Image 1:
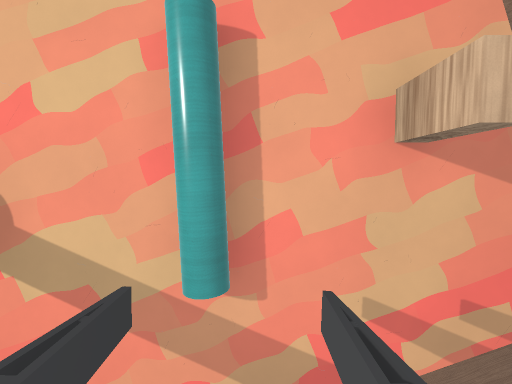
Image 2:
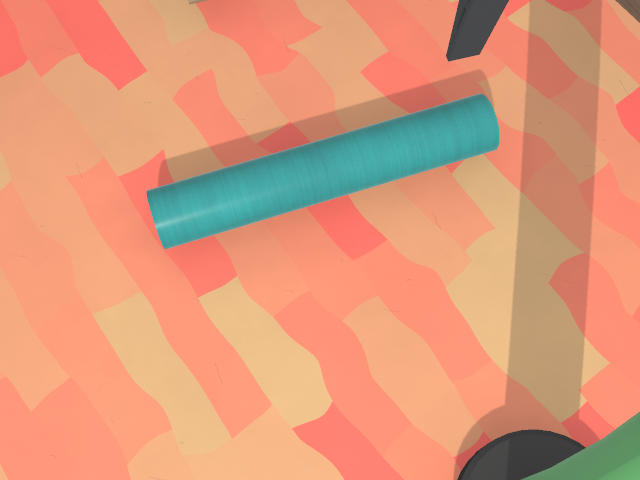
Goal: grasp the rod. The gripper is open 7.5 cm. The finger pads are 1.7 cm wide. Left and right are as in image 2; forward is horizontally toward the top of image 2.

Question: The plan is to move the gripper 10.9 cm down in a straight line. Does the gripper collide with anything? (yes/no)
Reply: yes
